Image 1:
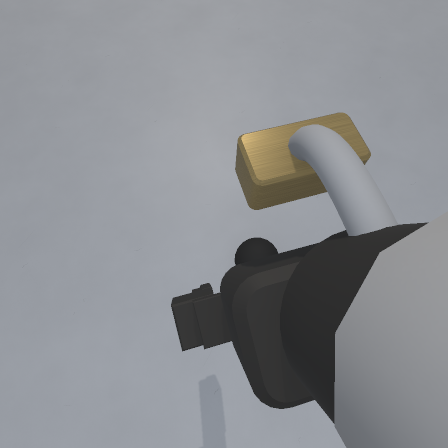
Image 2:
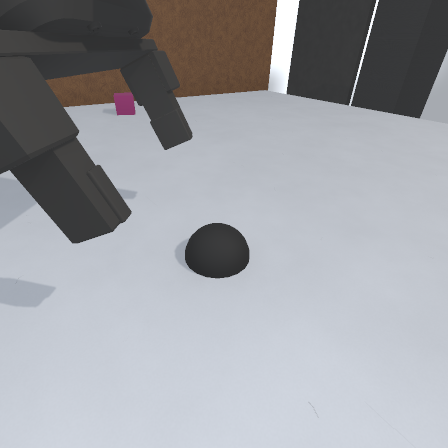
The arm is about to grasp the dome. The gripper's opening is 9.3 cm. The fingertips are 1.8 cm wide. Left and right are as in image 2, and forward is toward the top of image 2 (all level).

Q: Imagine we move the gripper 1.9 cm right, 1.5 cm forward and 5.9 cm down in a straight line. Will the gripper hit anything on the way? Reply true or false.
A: true
